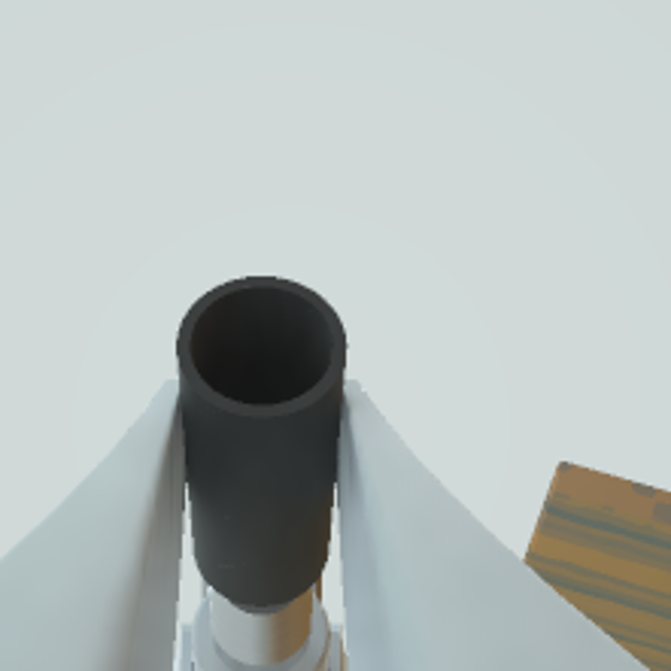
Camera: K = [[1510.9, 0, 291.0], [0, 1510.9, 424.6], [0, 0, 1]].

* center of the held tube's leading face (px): (261, 545)
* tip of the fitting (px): (261, 576)
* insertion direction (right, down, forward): [-0.02, 0.52, 0.85]
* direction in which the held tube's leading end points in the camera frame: [-0.02, 0.52, 0.85]
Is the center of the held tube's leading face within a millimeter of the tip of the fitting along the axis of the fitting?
no
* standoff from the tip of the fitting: 8.2 mm
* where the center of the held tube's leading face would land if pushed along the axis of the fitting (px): (261, 575)
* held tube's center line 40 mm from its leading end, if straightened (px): (262, 355)
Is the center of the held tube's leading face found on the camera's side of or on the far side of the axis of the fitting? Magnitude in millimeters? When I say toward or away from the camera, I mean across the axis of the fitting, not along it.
far side, 0.1 mm
